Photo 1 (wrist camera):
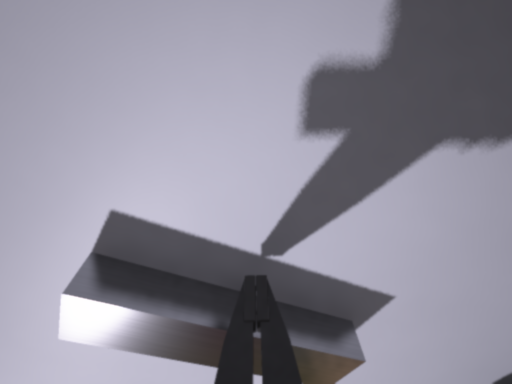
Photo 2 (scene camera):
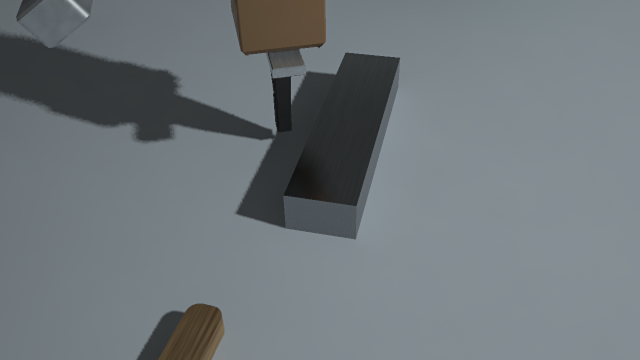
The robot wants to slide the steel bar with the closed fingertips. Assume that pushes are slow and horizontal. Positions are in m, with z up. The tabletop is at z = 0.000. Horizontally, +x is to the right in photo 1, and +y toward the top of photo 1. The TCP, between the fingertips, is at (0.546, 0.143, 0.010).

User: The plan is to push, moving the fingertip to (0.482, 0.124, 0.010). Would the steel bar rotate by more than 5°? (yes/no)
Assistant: yes
